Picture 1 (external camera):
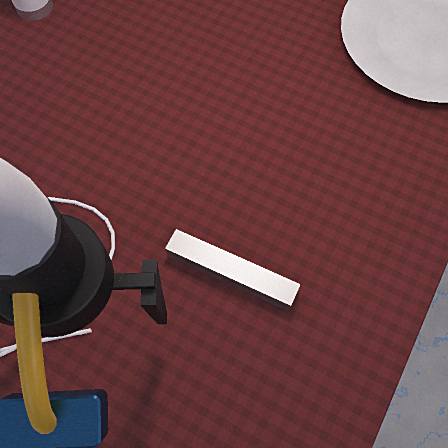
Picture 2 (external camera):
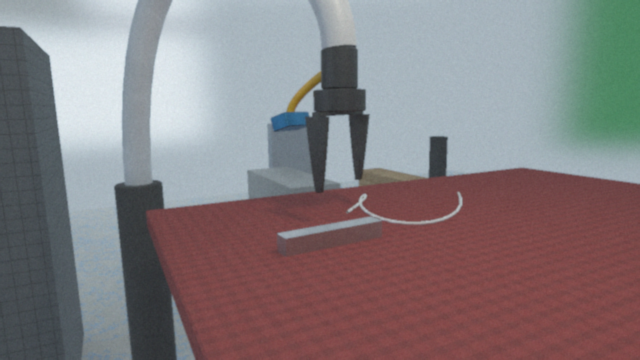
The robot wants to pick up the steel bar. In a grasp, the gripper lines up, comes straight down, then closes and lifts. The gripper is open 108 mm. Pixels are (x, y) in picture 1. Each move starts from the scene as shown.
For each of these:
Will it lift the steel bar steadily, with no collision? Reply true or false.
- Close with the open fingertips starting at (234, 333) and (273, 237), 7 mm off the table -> true
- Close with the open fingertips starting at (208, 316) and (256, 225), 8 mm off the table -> true
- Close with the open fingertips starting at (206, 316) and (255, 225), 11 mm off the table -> true
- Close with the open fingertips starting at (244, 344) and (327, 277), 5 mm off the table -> false
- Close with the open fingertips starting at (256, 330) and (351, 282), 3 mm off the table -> false
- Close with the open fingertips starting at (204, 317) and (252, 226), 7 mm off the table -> true
